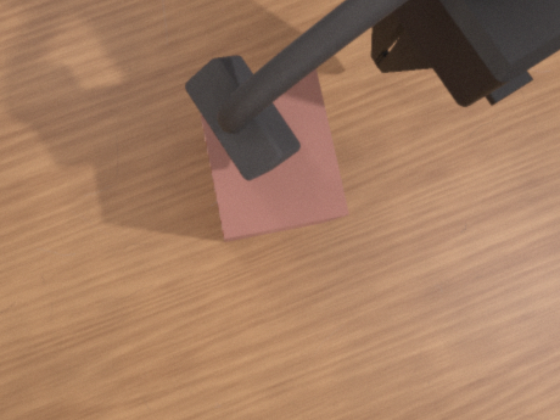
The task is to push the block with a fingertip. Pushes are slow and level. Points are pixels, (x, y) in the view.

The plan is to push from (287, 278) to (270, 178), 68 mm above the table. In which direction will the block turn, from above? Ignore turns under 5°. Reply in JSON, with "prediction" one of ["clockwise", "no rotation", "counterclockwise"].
{"prediction": "no rotation"}

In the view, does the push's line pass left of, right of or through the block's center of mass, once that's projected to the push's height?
Through it

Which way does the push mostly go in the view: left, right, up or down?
up
